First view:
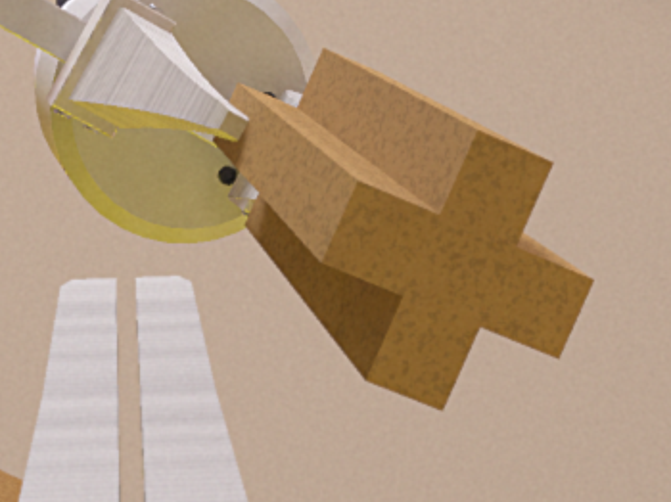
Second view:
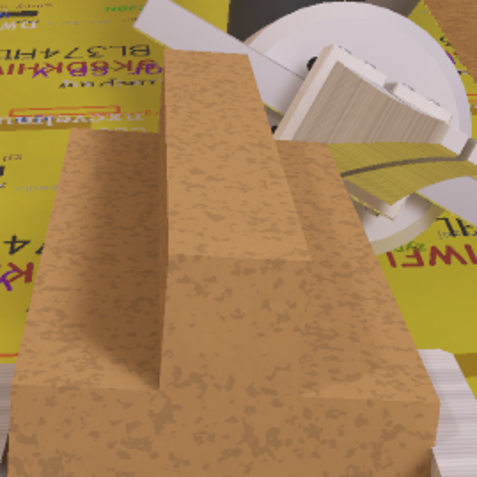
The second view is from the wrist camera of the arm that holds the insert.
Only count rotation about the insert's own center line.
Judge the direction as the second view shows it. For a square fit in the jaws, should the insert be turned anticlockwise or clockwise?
anticlockwise
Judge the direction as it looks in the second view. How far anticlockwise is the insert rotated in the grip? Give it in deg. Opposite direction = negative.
-6
